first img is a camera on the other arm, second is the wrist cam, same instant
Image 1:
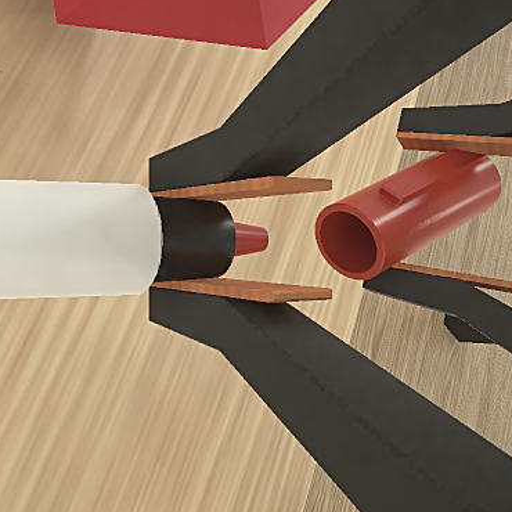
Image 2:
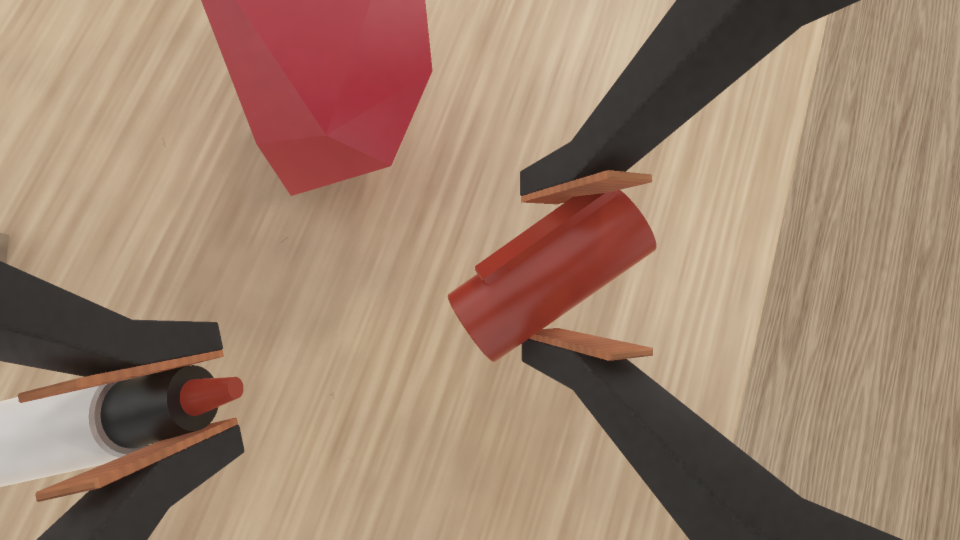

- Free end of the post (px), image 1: (261, 239)
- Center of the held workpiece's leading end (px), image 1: (347, 242)
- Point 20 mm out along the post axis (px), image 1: (349, 239)
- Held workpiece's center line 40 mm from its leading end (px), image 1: (448, 188)
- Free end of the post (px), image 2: (235, 387)
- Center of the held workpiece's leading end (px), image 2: (470, 328)
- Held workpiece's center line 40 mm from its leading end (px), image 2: (606, 233)
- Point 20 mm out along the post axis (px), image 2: (325, 366)
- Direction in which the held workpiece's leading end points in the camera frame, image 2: [-0.82, 0.58, 0.04]
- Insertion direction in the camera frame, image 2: [-0.96, 0.25, 0.16]
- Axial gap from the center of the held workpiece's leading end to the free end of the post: 44 mm
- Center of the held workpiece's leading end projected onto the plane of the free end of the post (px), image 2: (308, 367)
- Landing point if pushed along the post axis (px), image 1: (186, 242)
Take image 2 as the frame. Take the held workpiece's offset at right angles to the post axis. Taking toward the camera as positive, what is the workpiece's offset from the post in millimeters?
-27 mm
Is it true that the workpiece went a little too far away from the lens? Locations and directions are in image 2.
Yes
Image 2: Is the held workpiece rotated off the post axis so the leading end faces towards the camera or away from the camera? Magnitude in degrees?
Towards, 4°
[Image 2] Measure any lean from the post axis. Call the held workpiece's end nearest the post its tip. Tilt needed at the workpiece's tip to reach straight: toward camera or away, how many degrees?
Away, 4°
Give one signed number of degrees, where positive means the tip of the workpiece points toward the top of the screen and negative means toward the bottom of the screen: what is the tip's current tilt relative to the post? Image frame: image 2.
-21
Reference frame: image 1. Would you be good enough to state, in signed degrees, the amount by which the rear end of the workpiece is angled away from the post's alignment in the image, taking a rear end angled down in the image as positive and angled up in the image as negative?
-21°
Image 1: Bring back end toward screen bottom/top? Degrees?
Toward screen bottom, 21°
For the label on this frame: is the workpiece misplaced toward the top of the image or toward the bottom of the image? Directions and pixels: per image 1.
Bottom
